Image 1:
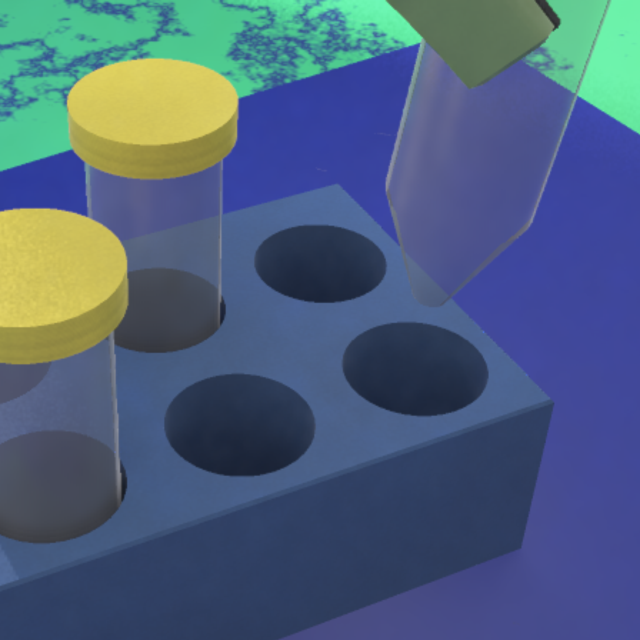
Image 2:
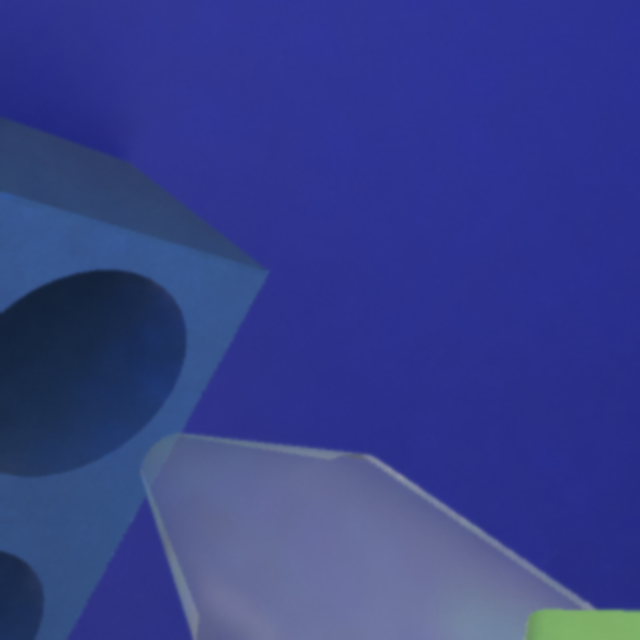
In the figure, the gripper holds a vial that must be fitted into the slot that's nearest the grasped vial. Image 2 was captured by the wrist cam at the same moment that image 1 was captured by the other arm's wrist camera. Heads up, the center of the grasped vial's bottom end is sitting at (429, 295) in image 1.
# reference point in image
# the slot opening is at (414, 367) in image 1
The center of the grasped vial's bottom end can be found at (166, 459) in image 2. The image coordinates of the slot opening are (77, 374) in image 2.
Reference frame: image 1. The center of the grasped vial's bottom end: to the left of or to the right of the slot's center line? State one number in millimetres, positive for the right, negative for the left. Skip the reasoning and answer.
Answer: 1
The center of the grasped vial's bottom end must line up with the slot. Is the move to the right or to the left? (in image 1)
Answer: Left
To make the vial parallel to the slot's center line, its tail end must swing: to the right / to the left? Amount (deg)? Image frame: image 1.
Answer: Left, 6.7°
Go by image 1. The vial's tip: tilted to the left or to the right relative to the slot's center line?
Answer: Left
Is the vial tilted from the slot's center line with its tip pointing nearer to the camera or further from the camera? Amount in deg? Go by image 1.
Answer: Further, 4.3°
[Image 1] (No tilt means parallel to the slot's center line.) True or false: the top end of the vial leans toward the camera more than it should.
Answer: True
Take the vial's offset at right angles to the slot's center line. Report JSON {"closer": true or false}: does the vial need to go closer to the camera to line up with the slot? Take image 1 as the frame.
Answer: {"closer": false}
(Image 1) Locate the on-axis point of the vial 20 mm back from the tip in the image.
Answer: (454, 215)
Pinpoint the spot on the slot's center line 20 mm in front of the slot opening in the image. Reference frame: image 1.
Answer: (425, 289)
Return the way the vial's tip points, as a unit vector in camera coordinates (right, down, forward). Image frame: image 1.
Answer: [-0.09, 0.68, 0.73]
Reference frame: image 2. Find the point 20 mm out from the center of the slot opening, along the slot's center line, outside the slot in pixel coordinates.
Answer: (152, 454)
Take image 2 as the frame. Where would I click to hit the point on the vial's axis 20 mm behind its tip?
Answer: (276, 545)
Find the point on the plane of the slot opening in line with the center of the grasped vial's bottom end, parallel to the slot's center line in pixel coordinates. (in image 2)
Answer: (90, 379)
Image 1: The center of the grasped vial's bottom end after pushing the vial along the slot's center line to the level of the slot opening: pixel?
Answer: (418, 373)
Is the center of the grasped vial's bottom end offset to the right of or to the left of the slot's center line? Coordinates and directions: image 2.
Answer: Right
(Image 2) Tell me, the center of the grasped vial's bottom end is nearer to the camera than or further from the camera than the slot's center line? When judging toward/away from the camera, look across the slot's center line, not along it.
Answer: Further
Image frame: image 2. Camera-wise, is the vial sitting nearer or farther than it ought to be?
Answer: farther
